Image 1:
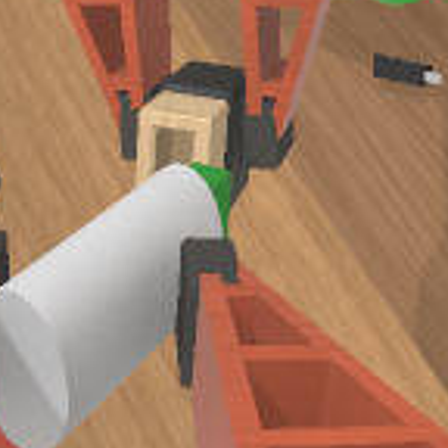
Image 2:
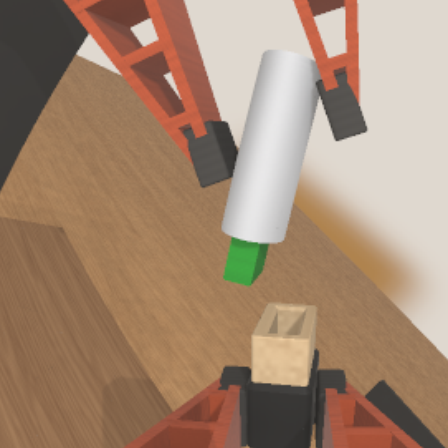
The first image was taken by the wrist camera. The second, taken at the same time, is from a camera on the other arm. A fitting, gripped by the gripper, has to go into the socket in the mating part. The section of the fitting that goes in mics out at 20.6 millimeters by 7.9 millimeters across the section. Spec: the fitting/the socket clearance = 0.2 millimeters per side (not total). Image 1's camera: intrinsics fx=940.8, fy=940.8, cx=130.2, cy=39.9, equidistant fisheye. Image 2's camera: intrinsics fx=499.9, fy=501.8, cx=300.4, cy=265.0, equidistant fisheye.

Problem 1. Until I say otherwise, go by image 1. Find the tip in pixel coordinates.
(212, 210)

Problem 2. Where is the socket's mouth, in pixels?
(170, 177)

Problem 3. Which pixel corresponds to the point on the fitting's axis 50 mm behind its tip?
(68, 336)

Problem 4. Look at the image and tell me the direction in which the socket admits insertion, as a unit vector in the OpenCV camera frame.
[0.35, -0.23, 0.91]

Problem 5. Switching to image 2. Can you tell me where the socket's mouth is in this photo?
(286, 319)

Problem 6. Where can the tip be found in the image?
(243, 275)

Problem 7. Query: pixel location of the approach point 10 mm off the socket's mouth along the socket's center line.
(287, 287)

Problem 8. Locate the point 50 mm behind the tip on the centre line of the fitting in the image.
(283, 107)

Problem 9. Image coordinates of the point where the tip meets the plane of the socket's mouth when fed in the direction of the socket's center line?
(243, 316)

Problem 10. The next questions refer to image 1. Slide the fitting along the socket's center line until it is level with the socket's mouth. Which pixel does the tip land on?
(228, 187)

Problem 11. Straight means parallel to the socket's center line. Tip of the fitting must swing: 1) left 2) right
1

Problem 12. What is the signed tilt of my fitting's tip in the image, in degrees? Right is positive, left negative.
11.6°

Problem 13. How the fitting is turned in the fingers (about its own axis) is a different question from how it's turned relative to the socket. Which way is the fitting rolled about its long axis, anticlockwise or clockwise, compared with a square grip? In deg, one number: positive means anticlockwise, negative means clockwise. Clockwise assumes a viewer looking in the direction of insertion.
2.3

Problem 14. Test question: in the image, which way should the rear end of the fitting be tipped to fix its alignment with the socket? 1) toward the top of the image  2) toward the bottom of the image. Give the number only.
1

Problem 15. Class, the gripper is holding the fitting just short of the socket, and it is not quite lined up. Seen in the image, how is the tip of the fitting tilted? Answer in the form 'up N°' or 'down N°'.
up 3.8°

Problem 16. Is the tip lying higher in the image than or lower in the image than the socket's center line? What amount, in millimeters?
lower, 0.5 mm

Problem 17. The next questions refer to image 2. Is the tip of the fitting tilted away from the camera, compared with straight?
No

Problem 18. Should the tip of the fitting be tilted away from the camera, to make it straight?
Yes

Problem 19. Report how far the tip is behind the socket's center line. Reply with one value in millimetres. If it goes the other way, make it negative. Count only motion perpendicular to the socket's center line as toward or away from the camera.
2.0

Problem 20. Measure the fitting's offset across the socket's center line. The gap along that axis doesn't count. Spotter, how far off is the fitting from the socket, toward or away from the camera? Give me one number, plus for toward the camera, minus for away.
-2.0 mm
